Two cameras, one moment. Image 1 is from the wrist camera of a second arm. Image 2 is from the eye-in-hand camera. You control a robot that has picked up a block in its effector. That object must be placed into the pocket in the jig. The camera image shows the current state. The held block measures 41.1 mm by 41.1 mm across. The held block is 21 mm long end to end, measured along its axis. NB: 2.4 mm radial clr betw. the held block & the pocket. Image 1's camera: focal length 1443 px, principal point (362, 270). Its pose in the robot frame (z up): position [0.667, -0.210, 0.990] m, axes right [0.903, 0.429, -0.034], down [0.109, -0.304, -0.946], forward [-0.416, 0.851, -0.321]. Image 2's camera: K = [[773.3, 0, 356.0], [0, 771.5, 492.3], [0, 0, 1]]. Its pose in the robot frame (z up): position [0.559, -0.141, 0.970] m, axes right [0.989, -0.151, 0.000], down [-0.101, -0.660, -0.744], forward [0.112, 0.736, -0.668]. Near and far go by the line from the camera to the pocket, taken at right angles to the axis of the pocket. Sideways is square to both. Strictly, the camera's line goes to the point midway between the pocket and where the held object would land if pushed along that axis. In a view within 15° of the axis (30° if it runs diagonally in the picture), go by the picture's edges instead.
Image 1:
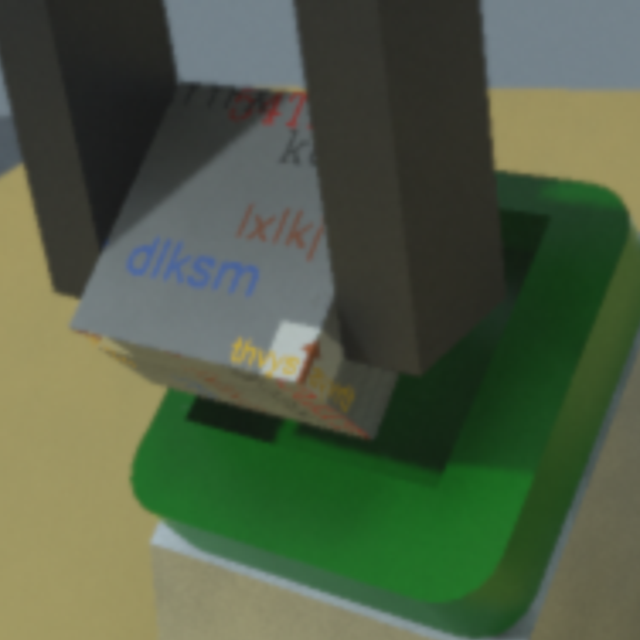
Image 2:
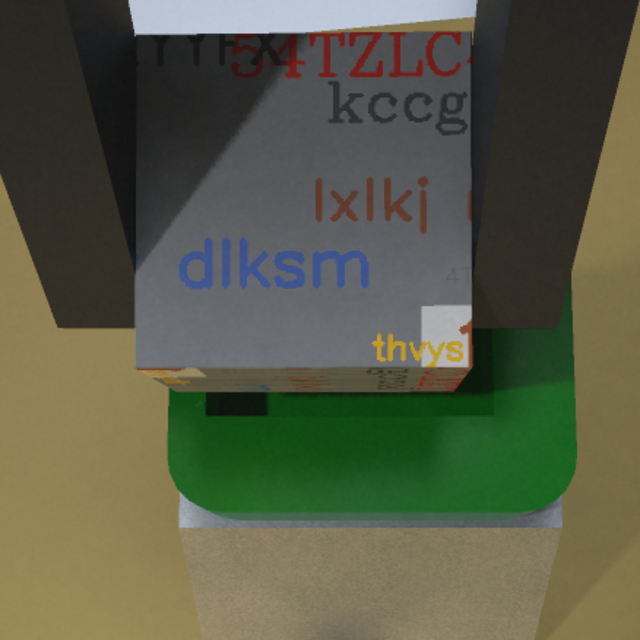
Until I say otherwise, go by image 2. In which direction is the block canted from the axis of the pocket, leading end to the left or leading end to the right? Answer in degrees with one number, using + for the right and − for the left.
1

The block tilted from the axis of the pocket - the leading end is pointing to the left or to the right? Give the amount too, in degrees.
1° right

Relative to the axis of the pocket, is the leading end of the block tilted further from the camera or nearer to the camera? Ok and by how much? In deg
6° further

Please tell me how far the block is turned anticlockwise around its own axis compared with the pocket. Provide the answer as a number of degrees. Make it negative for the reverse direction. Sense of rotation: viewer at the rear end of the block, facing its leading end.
0
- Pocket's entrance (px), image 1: (364, 319)
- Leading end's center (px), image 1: (308, 284)
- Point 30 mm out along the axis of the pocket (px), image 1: (278, 211)
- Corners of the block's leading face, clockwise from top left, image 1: (252, 150), (472, 179), (374, 440), (152, 383)
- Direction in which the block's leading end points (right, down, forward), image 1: [0.45, 0.43, 0.78]
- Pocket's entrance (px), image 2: (349, 277)
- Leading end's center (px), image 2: (315, 255)
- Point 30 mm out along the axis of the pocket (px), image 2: (347, 182)
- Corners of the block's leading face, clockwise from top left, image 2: (178, 119), (452, 117), (453, 391), (177, 392)
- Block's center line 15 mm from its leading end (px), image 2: (307, 218)
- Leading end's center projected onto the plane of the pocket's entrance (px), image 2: (318, 281)
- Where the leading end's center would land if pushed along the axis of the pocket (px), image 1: (335, 317)

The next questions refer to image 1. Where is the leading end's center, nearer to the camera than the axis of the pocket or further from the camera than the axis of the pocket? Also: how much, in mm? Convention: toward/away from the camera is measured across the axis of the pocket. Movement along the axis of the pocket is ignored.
4 mm further

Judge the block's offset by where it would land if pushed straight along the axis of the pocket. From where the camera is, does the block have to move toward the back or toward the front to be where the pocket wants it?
front
